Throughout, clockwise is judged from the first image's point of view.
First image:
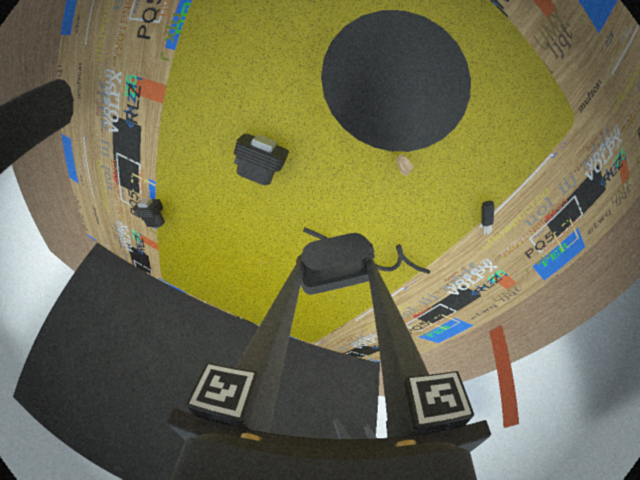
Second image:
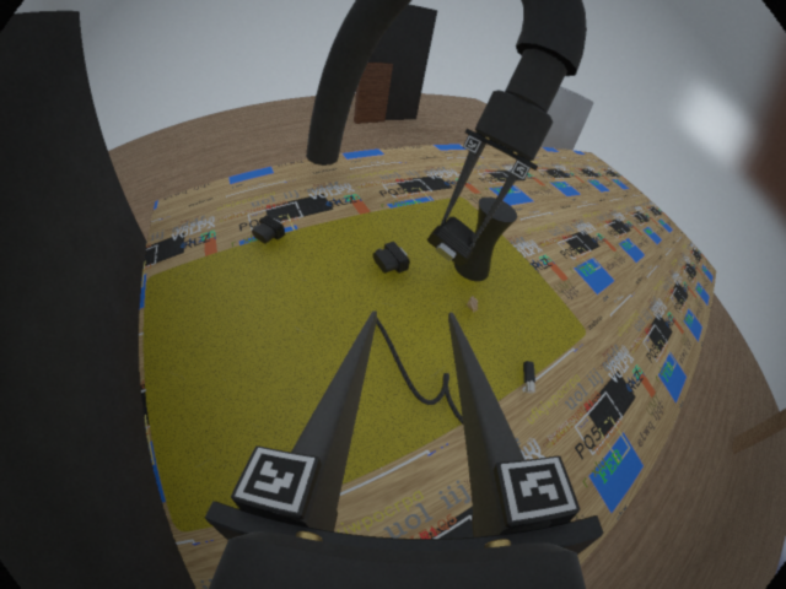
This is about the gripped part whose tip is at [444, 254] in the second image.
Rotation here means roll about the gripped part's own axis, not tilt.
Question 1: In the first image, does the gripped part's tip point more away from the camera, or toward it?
Away

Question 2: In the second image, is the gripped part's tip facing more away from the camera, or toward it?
Toward

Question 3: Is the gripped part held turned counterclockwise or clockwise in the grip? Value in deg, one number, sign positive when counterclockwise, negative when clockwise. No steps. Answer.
+15
